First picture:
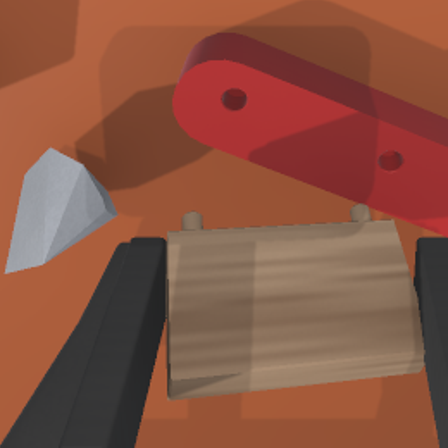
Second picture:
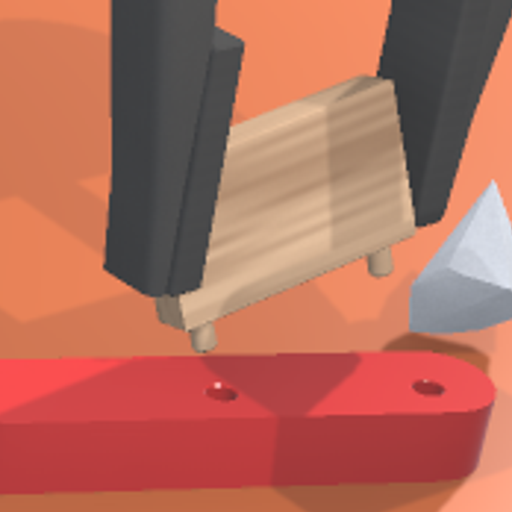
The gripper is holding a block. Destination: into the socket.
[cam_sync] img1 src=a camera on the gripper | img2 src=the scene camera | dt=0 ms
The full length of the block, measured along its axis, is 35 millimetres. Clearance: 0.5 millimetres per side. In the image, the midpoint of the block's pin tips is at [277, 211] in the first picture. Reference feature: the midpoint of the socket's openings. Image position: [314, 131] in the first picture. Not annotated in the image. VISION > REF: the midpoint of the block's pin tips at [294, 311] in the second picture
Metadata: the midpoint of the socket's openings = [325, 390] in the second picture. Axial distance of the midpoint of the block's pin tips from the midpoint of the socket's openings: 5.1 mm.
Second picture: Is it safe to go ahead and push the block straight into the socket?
Not yet. Swing the block's rear end 20° right and 4° to the near side, pivoting on its leading end. Turn it 16° clockwise, as seen from its rear end. Move the block 7.9 mm right and 17.4 mm to the near side. Then push it straight in.
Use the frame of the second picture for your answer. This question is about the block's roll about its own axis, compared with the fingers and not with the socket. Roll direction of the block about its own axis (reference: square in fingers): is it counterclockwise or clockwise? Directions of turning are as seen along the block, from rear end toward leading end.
Clockwise
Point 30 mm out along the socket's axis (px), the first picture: [315, 224]
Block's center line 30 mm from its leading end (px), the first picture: [300, 350]
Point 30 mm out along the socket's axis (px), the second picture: [359, 231]
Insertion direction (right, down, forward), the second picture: [-0.08, 0.82, 0.57]
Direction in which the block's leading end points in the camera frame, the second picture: [0.24, 0.87, 0.43]
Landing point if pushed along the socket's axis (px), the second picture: [289, 337]
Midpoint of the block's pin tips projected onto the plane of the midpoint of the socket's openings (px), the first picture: [278, 196]
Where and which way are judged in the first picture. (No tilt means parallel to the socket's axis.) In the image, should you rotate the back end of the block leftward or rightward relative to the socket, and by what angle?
Leftward, 11°
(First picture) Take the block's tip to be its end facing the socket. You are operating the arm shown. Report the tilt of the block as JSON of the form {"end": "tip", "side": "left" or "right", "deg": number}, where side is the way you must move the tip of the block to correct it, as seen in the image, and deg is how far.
{"end": "tip", "side": "right", "deg": 11}
